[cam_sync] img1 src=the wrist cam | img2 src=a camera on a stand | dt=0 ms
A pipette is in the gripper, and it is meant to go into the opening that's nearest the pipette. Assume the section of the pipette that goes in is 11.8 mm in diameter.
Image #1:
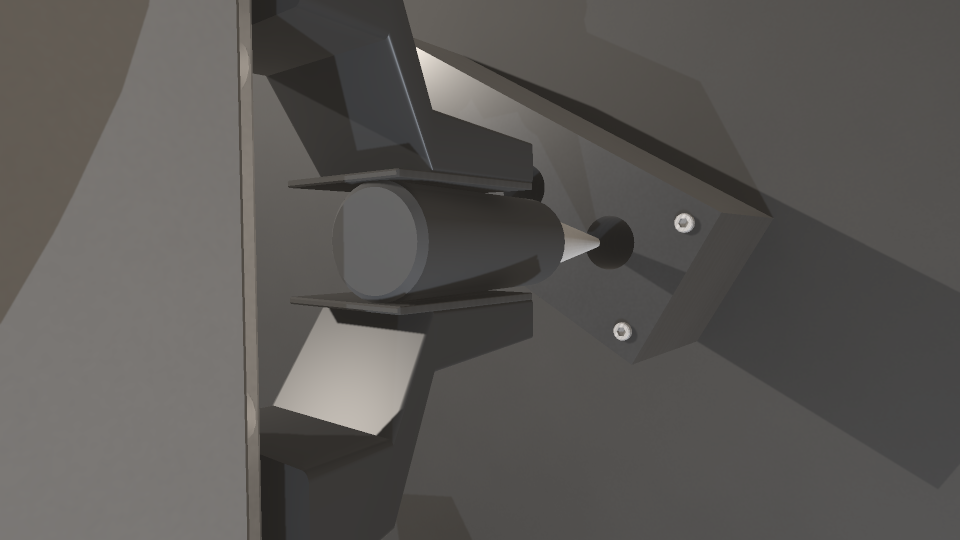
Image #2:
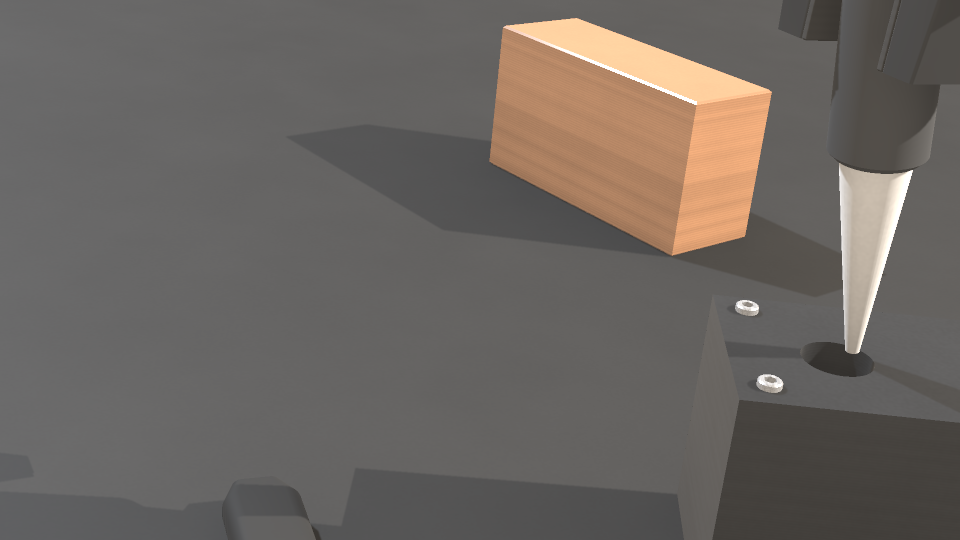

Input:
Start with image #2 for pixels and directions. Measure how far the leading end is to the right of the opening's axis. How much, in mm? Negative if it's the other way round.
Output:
+2.0
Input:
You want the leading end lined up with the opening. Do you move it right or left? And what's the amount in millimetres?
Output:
left, 2.0 mm
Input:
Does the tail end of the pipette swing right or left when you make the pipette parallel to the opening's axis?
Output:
right
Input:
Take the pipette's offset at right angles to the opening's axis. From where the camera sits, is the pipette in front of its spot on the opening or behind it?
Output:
behind
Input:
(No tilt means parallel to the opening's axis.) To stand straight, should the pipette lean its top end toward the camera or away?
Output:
away
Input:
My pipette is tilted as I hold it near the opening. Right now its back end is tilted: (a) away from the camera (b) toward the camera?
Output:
b
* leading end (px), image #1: [595, 242]
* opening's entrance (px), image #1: [608, 242]
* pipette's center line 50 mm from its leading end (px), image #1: [488, 242]
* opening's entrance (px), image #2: [837, 358]
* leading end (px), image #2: [852, 350]
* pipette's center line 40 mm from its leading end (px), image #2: [880, 129]
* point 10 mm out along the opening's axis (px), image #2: [849, 305]
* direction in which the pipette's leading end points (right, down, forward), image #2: [0.02, 0.89, 0.46]
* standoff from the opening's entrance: 1.2 mm
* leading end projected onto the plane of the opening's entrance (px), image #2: [850, 356]
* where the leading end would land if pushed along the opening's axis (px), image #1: [597, 242]
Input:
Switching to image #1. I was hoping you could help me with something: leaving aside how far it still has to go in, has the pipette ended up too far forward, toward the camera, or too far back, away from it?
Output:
back
